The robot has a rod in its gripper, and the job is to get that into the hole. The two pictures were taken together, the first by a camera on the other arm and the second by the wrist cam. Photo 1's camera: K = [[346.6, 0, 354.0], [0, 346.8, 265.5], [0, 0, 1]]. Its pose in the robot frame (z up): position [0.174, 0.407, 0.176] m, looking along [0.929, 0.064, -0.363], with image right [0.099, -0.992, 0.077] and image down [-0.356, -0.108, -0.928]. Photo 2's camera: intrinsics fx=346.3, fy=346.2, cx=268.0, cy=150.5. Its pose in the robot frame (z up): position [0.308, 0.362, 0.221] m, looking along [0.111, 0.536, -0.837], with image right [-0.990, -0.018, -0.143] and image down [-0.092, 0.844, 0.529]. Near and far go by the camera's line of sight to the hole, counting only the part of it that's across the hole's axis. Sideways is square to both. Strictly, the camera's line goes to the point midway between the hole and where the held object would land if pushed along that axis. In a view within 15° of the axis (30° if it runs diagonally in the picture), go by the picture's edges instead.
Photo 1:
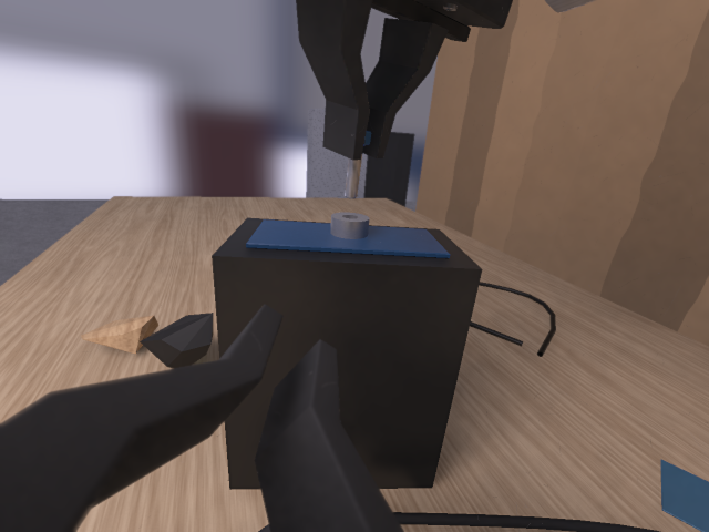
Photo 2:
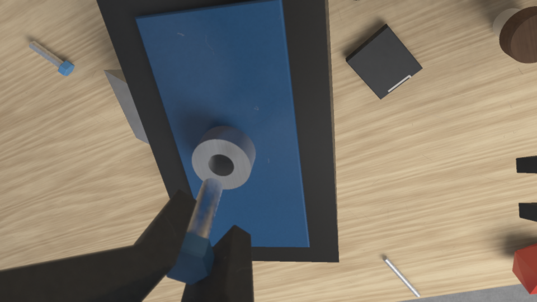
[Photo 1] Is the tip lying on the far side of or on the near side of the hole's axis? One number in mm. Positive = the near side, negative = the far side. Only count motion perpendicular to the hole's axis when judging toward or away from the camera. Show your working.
Photo 1: tip at (350, 197), hole at (350, 216)
Photo 2: tip at (212, 185), hole at (221, 165)
Let g be the gap along the axis, d the offset away from photo 1's camera, and s the offset to the right in photo 1
s ≈ -0.6 mm
In photo 1 it looks 8.7 mm out along the axis: 0.97 g + 0.23 d = 8.7
In photo 2 it looks 0.2 mm across the axis (right is positive): -0.88 d - 0.47 s = 0.2
Solving: g = 8.9 mm, d = 0.1 mm
Answer: -0.1

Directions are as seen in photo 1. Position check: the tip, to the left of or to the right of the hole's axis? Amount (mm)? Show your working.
Tip at (350, 197), hole at (350, 216)
Gap along the axis ≈ 8.9 mm
Pushed straight in, it lands at (349, 216)
Its miss has a component of 1.3 px left
Scale that way ≈ 2.13 px/mm
Offset = 1.3 / 2.13 = 0.6 mm
Answer: Left, 0.6 mm

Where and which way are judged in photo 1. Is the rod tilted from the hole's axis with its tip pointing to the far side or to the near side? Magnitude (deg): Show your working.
If it were straight, the rod would be seen about 80° from end-on
It's seen about 75° from end-on
Its rear end leans 80 - 75 = 5° to the near side, so its tip points to the far side
Answer: Far side, 5 degrees

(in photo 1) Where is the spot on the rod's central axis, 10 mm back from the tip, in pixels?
(353, 175)

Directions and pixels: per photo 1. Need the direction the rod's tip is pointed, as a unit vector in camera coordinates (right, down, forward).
[-0.12, 0.89, 0.44]

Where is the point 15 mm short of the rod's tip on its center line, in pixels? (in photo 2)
(200, 221)

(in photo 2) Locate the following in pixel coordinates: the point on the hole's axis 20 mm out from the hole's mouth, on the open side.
(200, 210)

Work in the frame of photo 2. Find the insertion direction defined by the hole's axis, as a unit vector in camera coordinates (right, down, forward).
[0.14, -0.53, 0.84]

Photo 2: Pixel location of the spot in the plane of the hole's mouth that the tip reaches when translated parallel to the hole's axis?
(221, 167)

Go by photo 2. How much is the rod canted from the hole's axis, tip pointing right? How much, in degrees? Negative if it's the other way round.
-3

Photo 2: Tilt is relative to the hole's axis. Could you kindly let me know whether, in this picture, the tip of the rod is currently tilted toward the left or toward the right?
The tip is tilted toward the left.

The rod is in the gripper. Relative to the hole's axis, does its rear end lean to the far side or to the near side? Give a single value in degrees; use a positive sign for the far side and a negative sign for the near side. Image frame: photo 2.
-5
